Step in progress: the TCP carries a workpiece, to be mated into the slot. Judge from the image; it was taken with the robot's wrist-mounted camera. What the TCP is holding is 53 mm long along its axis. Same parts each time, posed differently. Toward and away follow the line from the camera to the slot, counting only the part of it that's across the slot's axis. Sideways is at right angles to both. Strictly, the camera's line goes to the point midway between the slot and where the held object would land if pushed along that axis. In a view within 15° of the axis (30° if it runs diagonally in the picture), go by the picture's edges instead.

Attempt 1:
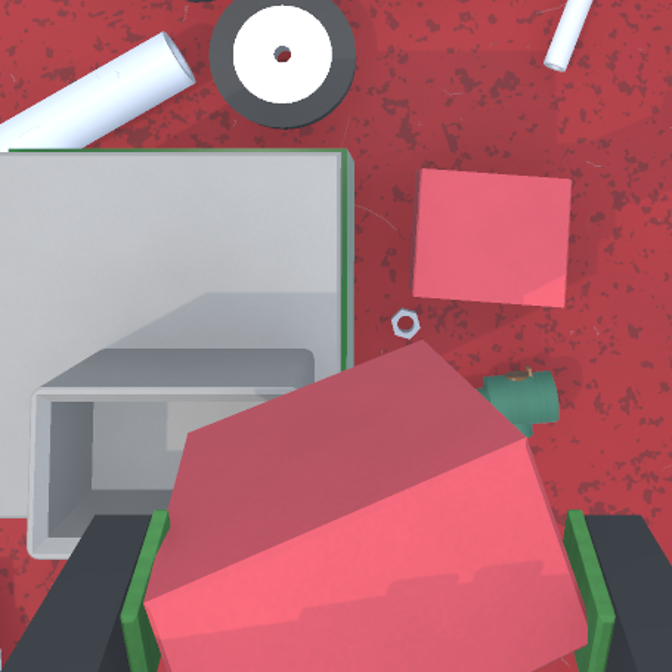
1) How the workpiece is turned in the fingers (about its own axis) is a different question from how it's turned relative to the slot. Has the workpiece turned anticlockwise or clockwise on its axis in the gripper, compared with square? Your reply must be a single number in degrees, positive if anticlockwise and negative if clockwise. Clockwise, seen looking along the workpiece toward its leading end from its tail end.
+19
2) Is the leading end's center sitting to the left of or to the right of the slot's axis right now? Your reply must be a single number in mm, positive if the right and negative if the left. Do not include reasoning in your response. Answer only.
+26
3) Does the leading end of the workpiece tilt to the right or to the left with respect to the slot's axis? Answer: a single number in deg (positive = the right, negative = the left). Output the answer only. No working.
-8
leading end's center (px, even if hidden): [330, 448]
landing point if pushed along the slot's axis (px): [332, 433]
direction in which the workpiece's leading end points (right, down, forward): [-0.15, 0.05, 0.99]
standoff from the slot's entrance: 8 mm

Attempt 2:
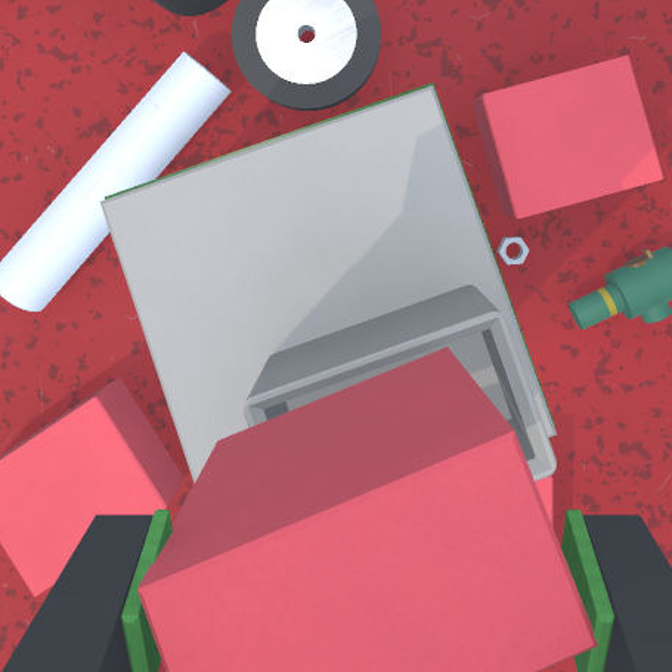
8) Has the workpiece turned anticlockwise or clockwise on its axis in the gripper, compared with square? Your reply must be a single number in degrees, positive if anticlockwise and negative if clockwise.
+21
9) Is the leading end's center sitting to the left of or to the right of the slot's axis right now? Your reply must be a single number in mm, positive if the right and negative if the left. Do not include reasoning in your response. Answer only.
-8
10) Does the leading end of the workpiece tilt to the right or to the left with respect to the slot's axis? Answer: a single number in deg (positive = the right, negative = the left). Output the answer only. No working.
-2
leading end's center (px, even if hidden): [358, 457]
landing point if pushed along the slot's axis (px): [358, 449]
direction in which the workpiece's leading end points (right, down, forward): [-0.04, 0.09, 0.99]
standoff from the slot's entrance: 4 mm

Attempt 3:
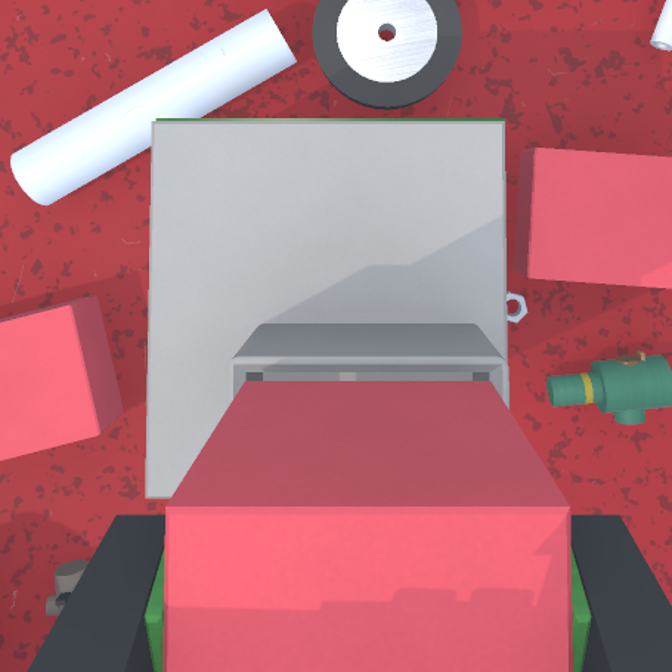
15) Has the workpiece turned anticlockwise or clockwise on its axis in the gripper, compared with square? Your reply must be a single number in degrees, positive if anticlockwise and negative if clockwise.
0
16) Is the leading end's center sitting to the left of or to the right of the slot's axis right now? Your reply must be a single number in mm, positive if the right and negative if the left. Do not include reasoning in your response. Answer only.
0
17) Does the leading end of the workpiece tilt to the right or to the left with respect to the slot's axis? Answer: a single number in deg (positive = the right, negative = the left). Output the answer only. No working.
0
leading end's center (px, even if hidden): [367, 449]
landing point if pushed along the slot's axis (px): [367, 446]
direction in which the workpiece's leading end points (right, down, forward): [0.00, 0.06, 1.00]
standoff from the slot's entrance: 1 mm
